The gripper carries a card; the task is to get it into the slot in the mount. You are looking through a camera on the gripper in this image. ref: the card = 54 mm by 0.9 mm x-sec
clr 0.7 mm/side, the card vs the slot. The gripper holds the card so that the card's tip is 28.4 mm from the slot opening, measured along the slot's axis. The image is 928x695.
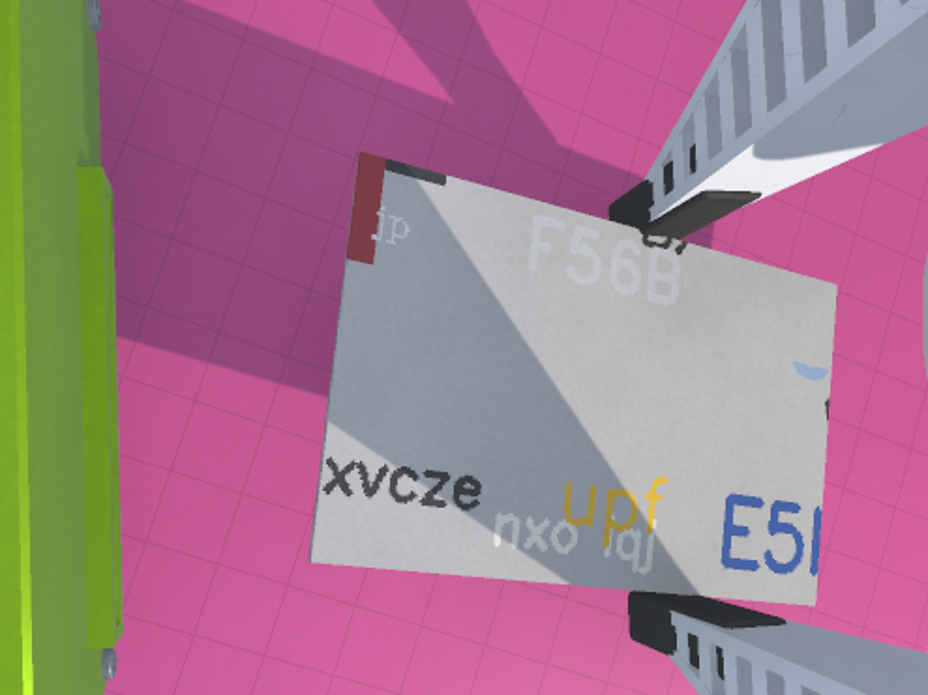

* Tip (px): [334, 352]
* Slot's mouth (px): [113, 407]
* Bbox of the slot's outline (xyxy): [106, 189, 120, 627]
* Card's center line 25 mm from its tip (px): [504, 383]
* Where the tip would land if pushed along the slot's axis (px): [105, 353]
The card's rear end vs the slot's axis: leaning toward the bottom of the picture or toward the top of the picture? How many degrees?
Down, 10.1°
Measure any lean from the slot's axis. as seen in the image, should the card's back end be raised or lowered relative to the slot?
it should be raised.
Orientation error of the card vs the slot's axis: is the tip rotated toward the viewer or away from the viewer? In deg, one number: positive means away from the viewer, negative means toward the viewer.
-6.3
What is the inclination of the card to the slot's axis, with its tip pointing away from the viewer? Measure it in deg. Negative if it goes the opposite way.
-6.3
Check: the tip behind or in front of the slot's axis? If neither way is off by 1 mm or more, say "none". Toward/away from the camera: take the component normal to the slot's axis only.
In front
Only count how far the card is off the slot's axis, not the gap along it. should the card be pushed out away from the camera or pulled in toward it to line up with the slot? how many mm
pushed out away from the camera, 2.8 mm
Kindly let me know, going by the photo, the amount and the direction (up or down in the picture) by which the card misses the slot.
Up, 6.7 mm
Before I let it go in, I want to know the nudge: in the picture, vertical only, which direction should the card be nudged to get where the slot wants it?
Down
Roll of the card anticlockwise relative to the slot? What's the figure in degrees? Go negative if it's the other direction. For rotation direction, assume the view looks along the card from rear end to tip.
-0.9
